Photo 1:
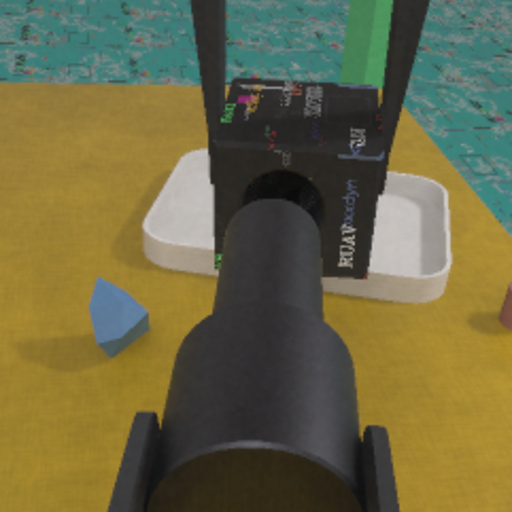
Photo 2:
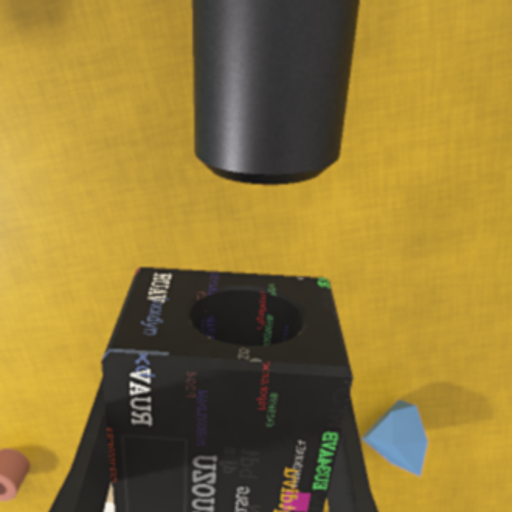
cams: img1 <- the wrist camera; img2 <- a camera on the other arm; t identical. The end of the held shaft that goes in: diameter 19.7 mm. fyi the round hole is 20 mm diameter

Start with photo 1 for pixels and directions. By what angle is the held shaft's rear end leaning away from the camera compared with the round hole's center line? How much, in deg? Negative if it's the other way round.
-1

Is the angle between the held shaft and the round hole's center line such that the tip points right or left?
Left

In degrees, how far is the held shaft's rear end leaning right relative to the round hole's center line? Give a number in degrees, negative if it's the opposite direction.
2

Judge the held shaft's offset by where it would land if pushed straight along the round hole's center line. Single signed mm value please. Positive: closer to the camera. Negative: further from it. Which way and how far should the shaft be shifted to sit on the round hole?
-7

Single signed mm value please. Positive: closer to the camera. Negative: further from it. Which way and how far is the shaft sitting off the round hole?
7
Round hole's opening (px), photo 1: (281, 212)
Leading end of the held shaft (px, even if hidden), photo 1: (272, 239)
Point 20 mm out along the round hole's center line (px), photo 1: (276, 252)
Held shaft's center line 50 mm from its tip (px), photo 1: (263, 383)
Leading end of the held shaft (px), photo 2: (265, 166)
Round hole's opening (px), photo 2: (246, 313)
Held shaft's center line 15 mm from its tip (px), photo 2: (272, 42)
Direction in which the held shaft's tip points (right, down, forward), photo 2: [0.00, 0.81, 0.59]
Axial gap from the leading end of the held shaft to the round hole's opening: 27 mm
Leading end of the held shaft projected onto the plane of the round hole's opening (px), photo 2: (250, 333)
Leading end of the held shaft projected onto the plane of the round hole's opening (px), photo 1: (280, 185)

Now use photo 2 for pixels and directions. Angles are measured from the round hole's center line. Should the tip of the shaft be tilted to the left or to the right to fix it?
The tip should be tilted to the left.

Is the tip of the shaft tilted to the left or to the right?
The tip is tilted to the right.
